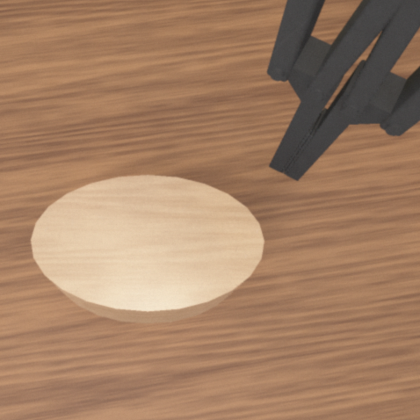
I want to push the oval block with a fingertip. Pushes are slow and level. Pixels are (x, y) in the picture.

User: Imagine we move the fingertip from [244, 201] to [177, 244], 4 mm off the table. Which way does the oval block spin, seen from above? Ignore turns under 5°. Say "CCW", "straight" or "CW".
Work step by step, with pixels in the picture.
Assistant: In the picture, it goes mostly left.
The center of mass is at [147, 254]. Projected to the push's height, it's at [147, 263].
The push's line passes through the center of mass.
Pushing left, through the center of mass, slides it with almost no turn.
Answer: straight
